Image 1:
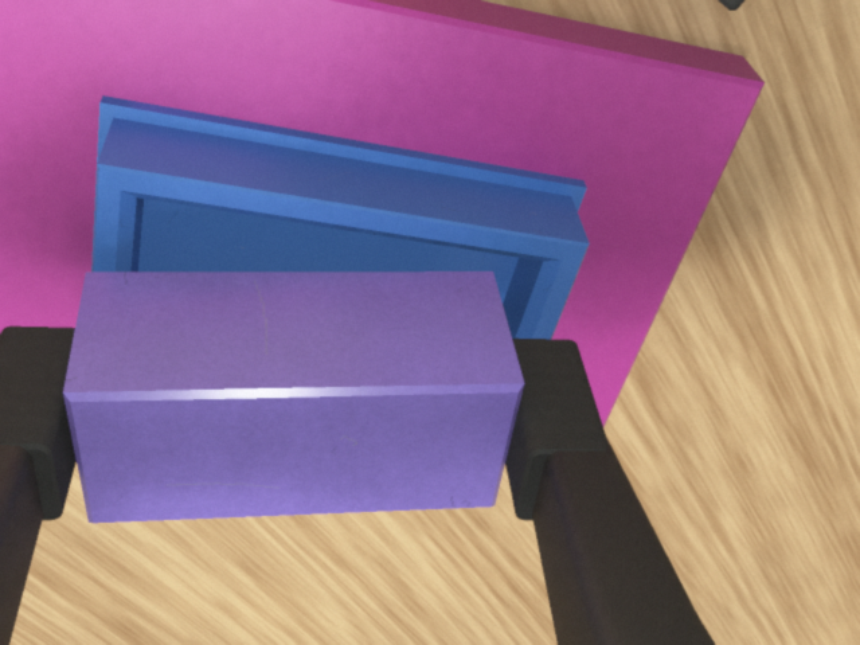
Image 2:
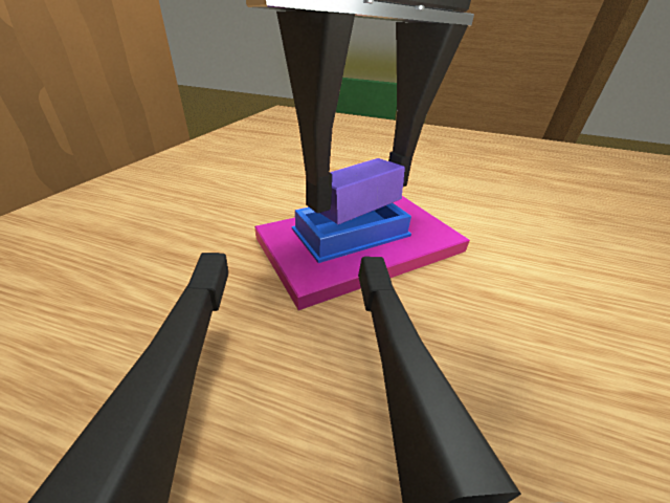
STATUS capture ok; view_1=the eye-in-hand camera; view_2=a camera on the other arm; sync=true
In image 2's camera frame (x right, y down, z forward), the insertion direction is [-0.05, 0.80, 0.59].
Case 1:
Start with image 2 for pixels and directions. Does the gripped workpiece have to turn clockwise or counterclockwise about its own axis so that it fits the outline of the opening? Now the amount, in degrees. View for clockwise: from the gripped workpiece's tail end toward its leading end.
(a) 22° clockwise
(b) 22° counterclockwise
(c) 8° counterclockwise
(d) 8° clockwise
d

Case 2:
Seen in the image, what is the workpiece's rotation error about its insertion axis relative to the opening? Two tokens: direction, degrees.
anticlockwise 8

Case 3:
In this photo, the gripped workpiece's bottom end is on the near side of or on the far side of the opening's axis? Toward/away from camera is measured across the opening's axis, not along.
far side

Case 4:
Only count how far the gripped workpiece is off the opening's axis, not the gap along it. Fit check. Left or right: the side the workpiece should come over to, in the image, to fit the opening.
Left

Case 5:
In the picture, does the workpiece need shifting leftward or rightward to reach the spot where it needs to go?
It needs shifting leftward.

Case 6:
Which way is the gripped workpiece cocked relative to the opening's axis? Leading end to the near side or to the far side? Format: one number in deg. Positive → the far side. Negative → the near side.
-1

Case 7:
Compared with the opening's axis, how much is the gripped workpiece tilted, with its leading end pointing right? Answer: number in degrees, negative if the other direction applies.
+5

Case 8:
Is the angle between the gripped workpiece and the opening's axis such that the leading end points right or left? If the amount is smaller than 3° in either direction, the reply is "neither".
right

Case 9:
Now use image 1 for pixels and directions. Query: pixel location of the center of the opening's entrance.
(331, 316)

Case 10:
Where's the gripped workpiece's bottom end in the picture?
(294, 334)

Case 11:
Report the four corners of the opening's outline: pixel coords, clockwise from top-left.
(134, 204), (545, 268), (493, 408), (122, 362)

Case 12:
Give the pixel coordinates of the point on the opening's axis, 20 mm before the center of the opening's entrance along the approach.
(332, 403)

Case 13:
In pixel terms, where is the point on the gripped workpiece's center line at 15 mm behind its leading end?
(298, 406)

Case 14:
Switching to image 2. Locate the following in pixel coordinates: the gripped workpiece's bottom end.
(359, 205)

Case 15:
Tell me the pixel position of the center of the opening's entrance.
(353, 212)

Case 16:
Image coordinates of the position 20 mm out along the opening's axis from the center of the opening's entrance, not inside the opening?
(356, 185)

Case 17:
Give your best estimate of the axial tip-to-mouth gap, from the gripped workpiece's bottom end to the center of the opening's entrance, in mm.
3.7 mm

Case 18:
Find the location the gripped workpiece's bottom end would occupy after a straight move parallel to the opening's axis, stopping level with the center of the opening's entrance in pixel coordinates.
(358, 210)

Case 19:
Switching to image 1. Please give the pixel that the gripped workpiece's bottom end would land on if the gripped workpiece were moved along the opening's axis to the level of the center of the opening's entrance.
(295, 319)
